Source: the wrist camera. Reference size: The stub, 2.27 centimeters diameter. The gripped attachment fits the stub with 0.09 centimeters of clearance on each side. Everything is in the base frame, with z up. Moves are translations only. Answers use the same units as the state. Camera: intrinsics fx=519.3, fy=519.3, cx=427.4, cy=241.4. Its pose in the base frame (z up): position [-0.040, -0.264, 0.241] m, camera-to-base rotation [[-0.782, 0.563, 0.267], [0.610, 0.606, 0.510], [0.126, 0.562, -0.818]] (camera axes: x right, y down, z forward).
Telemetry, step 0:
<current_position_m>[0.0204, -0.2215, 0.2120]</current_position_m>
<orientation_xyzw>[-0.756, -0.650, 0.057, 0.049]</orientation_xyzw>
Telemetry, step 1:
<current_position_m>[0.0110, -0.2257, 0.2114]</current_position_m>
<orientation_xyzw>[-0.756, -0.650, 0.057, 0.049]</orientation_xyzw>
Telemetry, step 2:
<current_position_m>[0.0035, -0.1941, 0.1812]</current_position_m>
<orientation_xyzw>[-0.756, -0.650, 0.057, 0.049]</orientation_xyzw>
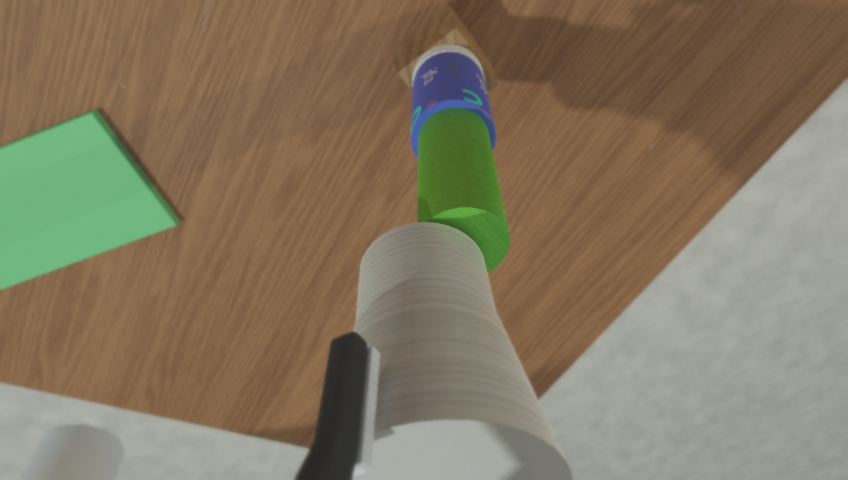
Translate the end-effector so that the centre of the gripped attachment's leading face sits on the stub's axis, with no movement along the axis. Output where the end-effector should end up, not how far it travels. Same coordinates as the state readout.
[-0.0088, -0.1940, 0.1831]
